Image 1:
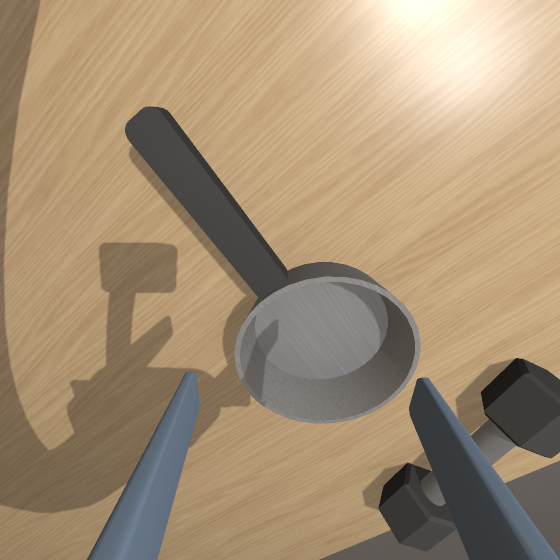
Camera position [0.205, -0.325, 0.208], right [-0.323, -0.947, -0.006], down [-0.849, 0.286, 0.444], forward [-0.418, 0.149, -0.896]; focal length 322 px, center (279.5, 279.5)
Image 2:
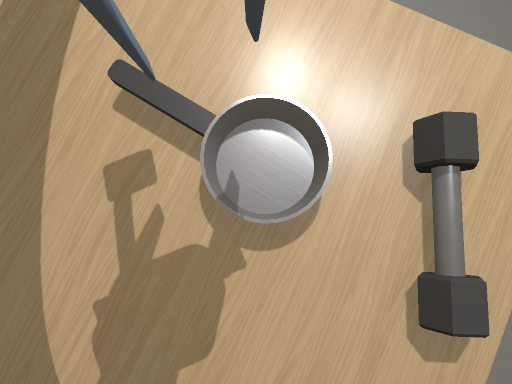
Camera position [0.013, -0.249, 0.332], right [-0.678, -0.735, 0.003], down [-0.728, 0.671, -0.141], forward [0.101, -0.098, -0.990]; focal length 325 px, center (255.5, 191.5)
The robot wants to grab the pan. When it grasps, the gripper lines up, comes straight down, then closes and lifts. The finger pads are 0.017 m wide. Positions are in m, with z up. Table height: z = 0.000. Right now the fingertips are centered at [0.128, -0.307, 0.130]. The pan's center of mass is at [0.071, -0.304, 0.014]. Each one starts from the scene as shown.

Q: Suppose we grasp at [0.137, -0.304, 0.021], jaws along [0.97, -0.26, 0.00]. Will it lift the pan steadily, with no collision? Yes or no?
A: No

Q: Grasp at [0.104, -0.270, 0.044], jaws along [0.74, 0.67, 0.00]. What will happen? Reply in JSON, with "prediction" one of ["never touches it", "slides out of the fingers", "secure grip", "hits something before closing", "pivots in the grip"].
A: {"prediction": "never touches it"}
